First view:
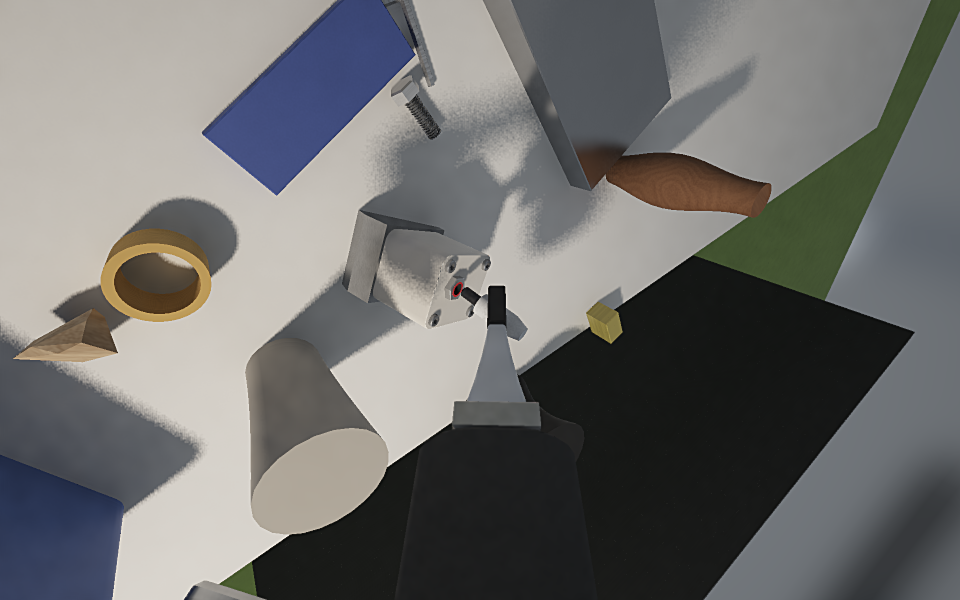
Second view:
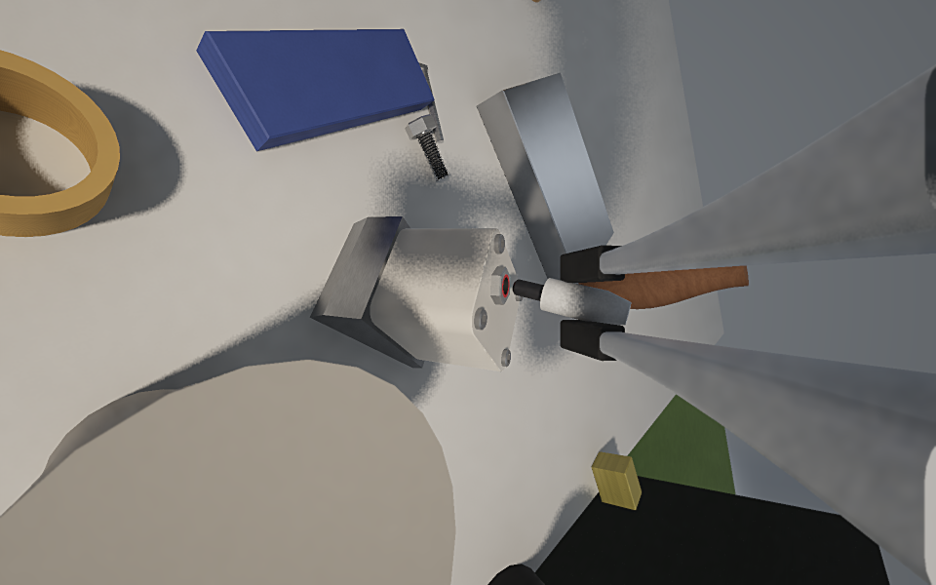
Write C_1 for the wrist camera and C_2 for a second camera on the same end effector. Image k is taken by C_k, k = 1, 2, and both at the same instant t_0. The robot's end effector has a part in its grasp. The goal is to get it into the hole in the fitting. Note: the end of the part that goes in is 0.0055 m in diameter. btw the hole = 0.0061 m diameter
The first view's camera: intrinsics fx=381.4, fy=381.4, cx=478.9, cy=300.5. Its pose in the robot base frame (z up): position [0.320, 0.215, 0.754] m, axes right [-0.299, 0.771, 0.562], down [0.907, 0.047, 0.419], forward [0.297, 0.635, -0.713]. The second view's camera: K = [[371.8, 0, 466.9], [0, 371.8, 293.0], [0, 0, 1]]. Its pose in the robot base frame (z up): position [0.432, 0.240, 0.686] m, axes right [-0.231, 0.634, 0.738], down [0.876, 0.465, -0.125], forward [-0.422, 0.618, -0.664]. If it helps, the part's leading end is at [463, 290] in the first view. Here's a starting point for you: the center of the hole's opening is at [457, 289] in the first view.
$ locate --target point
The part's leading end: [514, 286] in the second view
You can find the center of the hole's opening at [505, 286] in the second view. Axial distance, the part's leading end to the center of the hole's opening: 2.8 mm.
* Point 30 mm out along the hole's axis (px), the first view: [509, 315]
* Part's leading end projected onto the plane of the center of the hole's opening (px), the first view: [459, 288]
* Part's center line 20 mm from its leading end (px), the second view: [573, 300]

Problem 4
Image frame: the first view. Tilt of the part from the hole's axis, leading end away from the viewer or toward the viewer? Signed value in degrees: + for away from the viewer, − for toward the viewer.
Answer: -5.2

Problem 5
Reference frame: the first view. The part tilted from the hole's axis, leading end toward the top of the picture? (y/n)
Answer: Yes

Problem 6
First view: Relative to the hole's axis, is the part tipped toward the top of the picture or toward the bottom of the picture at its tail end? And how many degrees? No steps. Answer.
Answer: 8.9° down

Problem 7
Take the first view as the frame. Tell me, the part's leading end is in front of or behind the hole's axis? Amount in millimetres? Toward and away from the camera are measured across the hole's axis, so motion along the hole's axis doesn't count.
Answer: 0.7 mm behind

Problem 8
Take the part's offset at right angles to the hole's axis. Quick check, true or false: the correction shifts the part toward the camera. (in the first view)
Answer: True
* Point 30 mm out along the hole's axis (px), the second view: [599, 291]
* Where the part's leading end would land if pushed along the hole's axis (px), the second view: [506, 286]
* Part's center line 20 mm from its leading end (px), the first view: [495, 314]
